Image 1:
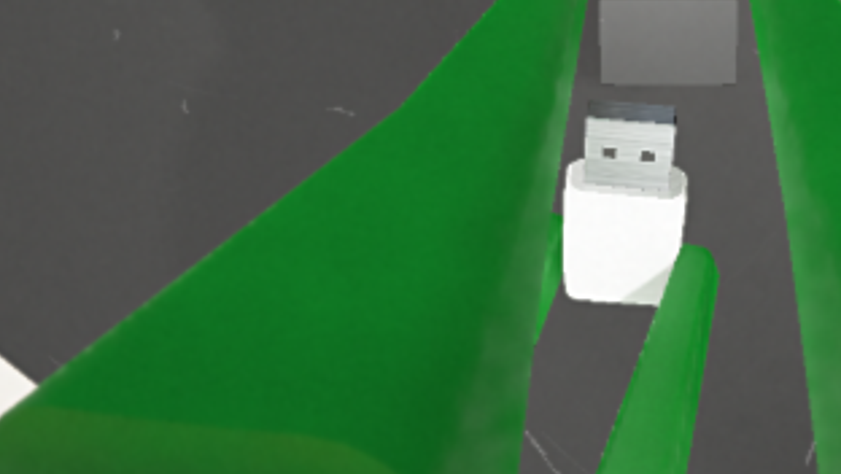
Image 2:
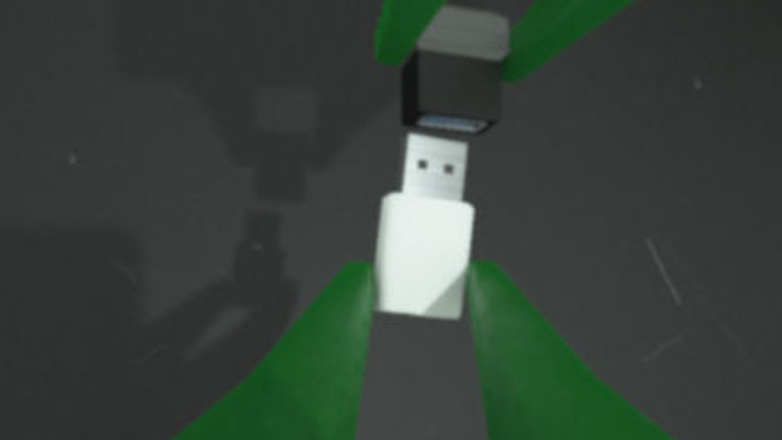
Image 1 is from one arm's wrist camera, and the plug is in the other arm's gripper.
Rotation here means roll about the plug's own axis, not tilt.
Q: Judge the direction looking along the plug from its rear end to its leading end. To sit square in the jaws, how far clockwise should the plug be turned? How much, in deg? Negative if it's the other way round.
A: -18
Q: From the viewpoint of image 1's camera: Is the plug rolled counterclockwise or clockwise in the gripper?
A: Counterclockwise
